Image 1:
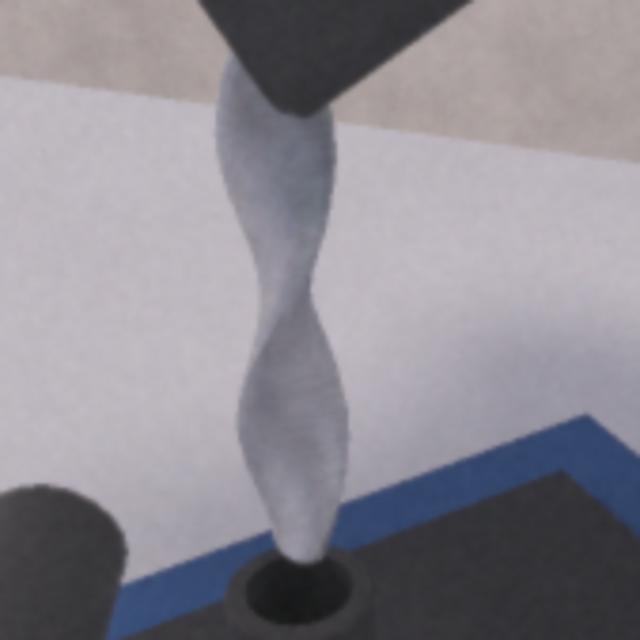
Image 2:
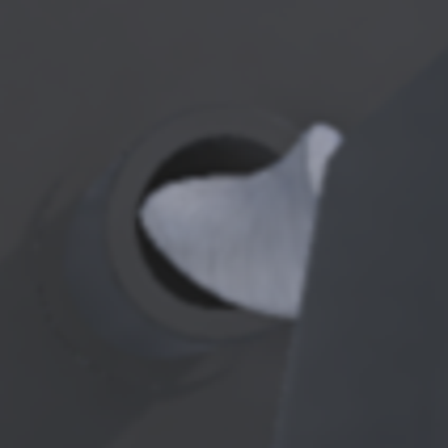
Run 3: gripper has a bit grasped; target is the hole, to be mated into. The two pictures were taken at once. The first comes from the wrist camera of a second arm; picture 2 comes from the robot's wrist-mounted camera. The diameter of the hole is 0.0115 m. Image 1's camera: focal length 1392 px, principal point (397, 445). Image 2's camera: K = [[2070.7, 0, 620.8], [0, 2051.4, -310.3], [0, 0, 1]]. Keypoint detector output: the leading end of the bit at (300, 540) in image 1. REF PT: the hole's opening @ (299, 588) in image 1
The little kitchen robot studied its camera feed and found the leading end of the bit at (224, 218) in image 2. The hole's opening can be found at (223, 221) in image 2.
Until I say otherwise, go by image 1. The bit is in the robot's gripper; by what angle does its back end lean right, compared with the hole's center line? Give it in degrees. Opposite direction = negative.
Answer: 3
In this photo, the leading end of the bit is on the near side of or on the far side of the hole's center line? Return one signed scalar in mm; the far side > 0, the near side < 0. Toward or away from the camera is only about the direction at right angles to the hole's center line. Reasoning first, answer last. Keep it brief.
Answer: Leading end at (300, 540), hole at (299, 588)
Gap along the axis ≈ 7.1 mm
Pushed straight in, it lands at (306, 593)
Its miss has a component of 6.0 px to the near side
Scale that way ≈ 6.27 px/mm
Offset = 6.0 / 6.27 = 1.0 mm
Final answer: -1.0
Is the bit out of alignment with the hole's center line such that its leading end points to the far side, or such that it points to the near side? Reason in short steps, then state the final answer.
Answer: Leading end at (300, 540)
30 mm back along its center line: (282, 246)
If it were straight, that would be at (268, 275)
The difference has a component of 35.7 px to the far side
At about 5.05 px/mm, that's 35.7 / 5.05 = 7.1 mm
Its back end leans asin(7.1 / 30) = 14° that way, so its leading end points to the near side
Final answer: Near side
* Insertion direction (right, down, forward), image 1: [0.05, 0.82, 0.57]
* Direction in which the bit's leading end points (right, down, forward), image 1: [0.03, 0.93, 0.36]
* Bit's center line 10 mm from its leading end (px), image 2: (288, 220)
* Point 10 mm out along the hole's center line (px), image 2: (249, 206)
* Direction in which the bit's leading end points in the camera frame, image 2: [-0.53, 0.20, 0.82]
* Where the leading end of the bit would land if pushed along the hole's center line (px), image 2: (206, 228)
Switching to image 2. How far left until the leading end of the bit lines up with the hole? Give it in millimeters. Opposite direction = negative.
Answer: -1.1
